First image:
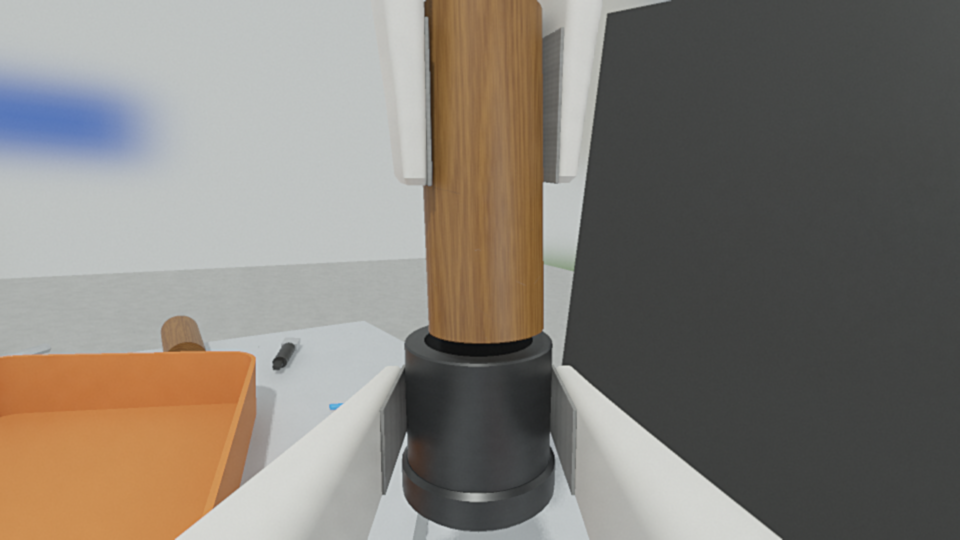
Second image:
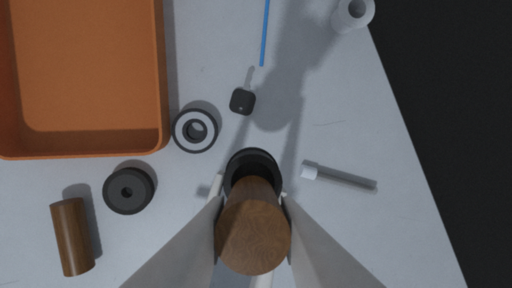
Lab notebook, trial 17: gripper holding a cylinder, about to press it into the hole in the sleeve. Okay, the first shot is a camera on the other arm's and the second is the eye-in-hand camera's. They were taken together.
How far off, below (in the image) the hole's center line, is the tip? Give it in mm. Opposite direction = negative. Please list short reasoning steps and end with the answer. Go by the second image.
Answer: Tip at (252, 197), hole at (252, 183)
Gap along the axis ≈ 4.8 mm
Pushed straight in, it lands at (252, 195)
Its miss has a component of 12.1 px down in the image
Scale that way ≈ 1.68 px/mm
Offset = 12.1 / 1.68 = 7.2 mm
Final answer: 7.2
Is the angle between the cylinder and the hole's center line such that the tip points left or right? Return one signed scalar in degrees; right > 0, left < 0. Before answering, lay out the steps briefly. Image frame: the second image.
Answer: Tip at (252, 197)
50 mm back along its center line: (252, 224)
If it were straight, that would be at (254, 230)
The difference has a component of 1.5 px left
At about 2.59 px/mm, that's 1.5 / 2.59 = 0.6 mm
Its tail end leans asin(0.6 / 50) = 1° that way, so its tip points right
Final answer: 1
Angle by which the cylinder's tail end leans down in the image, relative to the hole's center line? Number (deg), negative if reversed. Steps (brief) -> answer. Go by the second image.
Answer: Tip at (252, 197)
50 mm back along its center line: (252, 224)
If it were straight, that would be at (254, 230)
The difference has a component of 6.4 px up in the image
At about 2.52 px/mm, that's 6.4 / 2.52 = 2.5 mm
Its tail end leans asin(2.5 / 50) = 3° that way, so its tip points down in the image
Final answer: -3
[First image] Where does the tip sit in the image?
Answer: (486, 327)
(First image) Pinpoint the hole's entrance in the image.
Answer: (478, 338)
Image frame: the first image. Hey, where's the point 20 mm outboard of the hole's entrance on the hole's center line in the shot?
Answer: (478, 254)
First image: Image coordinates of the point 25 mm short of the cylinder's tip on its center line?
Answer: (483, 213)
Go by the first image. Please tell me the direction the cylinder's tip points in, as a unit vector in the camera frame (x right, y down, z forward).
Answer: [0.03, 0.99, 0.16]
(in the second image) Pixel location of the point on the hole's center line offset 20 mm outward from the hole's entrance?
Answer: (253, 191)
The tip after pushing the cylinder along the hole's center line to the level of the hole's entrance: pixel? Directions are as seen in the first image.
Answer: (486, 347)
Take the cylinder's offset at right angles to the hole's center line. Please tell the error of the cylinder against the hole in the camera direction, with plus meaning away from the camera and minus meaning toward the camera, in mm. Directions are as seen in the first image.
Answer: -7.0 mm
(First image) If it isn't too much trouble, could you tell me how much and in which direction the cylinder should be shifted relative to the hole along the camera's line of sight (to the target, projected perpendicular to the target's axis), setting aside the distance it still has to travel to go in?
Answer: 7.0 mm away from the camera
